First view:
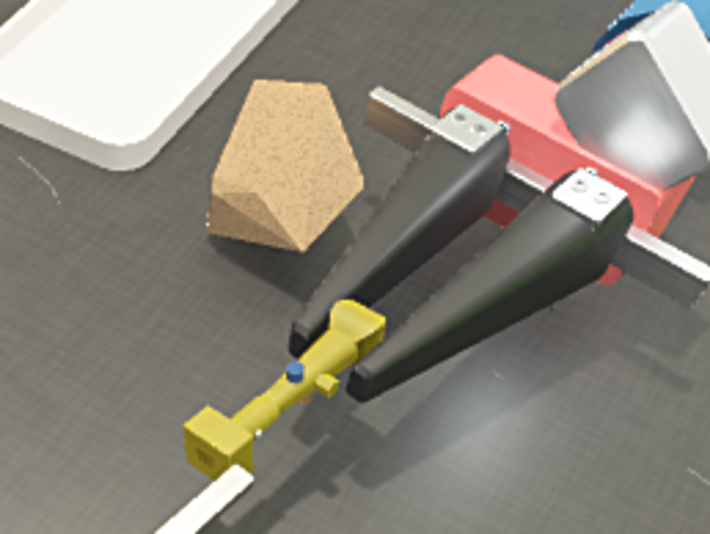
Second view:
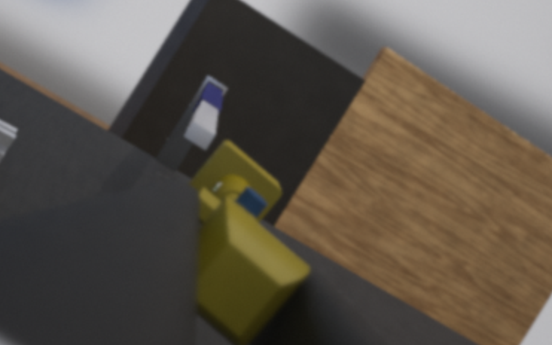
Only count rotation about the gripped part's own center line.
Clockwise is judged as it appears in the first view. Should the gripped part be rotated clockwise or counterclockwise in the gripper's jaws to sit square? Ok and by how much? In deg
8 degrees clockwise
